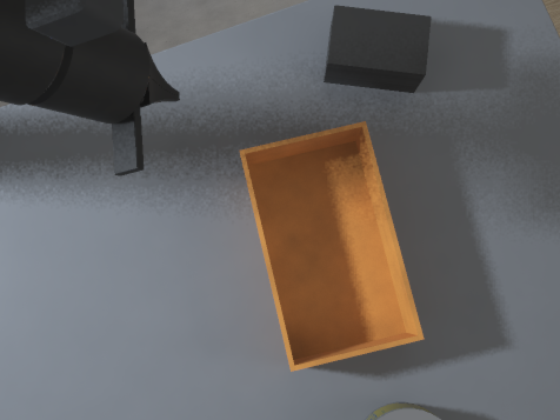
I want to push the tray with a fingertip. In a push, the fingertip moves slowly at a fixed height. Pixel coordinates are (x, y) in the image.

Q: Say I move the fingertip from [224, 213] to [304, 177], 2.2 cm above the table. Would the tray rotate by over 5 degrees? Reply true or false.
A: true
